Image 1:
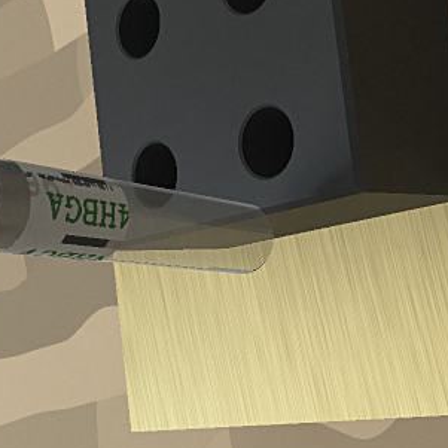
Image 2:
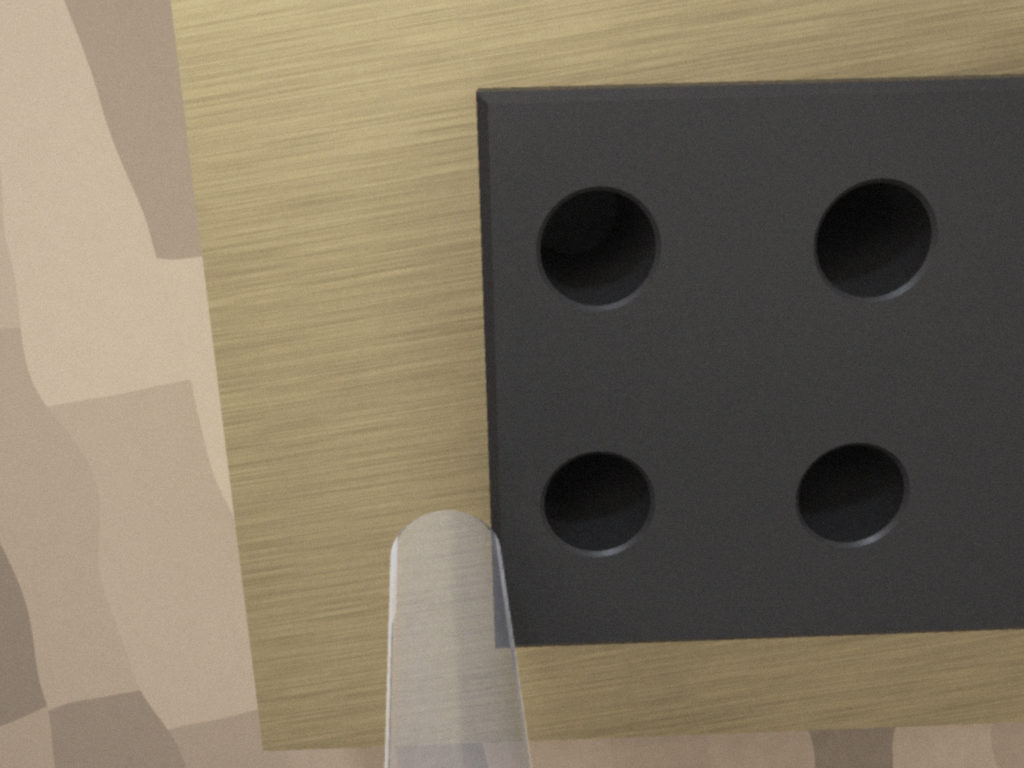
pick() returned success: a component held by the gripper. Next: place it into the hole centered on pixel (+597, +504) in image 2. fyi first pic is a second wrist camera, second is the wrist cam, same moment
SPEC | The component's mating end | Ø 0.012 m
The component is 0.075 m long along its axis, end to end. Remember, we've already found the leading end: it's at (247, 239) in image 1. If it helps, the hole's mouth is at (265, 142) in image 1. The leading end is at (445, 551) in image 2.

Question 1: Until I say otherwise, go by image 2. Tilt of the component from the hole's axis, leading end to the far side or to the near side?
Near side
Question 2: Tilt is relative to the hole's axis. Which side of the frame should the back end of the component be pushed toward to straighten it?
Left
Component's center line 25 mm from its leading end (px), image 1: (151, 226)
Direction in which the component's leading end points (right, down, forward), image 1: [0.57, 0.07, 0.82]
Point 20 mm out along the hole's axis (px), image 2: (620, 591)
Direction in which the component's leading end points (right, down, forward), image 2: [-0.09, -0.44, 0.89]
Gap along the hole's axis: 8.6 mm
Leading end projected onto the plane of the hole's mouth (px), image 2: (448, 517)
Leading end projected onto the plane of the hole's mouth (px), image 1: (281, 239)
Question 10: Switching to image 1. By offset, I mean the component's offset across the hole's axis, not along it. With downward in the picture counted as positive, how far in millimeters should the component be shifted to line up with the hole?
-17.0 mm
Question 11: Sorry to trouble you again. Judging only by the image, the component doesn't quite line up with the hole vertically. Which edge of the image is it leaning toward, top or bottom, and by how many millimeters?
Bottom, 17.0 mm
